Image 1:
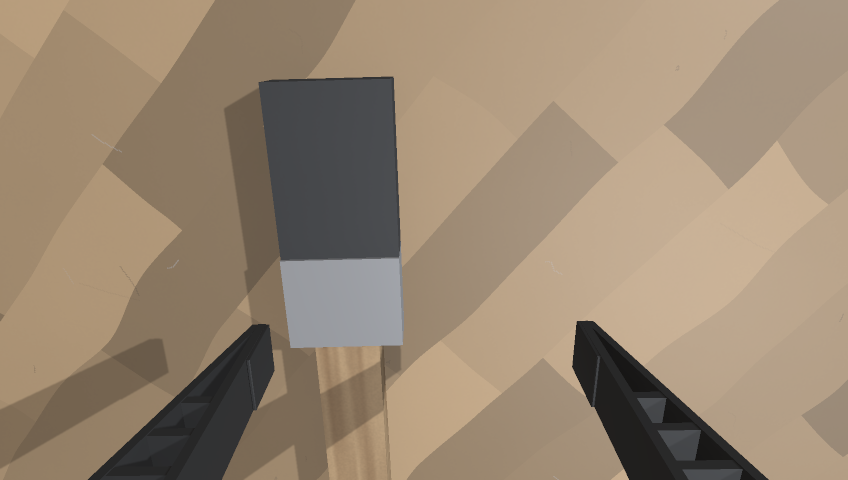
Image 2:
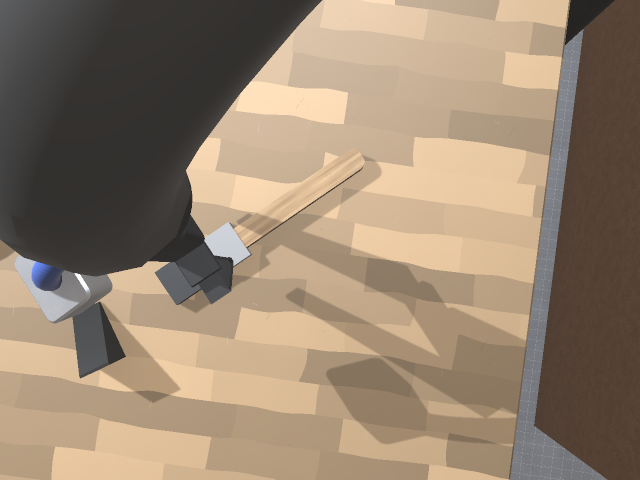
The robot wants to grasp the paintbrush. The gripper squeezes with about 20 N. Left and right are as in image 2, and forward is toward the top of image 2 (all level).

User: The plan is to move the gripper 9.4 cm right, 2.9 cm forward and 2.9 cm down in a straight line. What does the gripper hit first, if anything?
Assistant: Nothing
